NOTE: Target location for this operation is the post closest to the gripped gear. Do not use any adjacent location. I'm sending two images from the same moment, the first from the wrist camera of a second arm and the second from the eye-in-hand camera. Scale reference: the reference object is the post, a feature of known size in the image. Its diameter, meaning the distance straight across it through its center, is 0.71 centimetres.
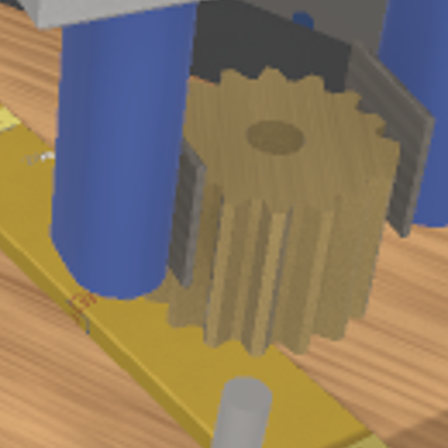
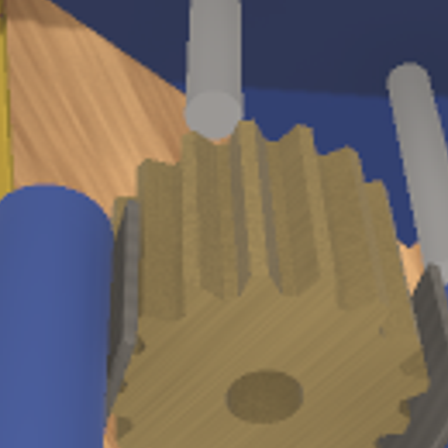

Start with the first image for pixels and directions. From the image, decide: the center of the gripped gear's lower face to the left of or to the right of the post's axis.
left
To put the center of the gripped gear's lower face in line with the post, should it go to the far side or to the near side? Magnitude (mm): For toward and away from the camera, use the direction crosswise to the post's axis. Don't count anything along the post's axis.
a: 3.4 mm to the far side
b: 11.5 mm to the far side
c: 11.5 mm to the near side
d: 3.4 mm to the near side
a
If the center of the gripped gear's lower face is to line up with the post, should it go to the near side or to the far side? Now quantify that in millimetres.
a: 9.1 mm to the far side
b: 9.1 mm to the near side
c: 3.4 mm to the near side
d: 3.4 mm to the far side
d
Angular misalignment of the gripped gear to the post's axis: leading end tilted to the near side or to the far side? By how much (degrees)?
1° to the far side
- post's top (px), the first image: (247, 394)
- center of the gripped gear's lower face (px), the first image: (253, 277)
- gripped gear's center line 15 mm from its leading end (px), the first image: (266, 190)
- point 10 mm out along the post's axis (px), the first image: (258, 343)
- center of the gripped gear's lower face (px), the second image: (251, 238)
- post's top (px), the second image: (213, 115)
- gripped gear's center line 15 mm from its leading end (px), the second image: (259, 334)
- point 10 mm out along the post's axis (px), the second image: (212, 162)
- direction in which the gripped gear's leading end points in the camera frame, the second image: [-0.06, -0.53, 0.85]
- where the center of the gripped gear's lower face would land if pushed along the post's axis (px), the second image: (247, 114)
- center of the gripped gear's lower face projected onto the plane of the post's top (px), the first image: (226, 406)
